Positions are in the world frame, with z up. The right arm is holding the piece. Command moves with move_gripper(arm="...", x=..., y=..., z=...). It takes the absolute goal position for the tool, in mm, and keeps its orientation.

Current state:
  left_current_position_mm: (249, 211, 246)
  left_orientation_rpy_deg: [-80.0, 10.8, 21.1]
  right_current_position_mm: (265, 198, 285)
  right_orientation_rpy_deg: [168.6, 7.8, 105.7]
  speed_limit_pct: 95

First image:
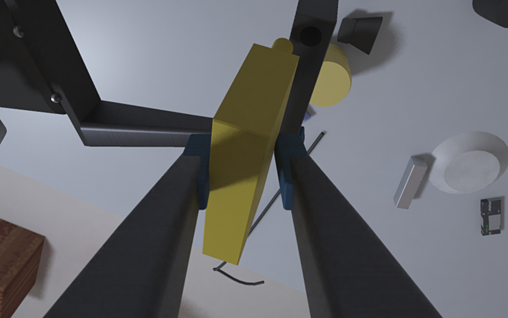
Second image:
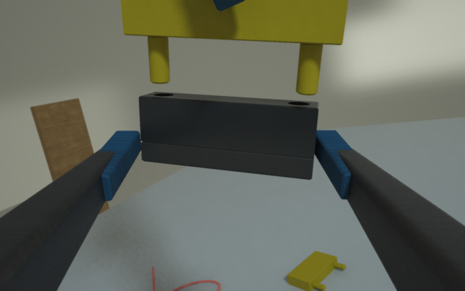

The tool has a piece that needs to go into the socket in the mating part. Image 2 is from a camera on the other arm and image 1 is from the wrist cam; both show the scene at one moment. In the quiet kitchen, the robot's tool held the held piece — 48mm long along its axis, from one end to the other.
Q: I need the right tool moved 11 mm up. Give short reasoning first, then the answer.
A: Now at (265, 198, 285)
Move by (0, 0, 11)
x: 265 + 0 = 265
y: 198 + 0 = 198
z: 285 + 11 = 296
=> move_gripper(arm="right", x=265, y=198, z=296)
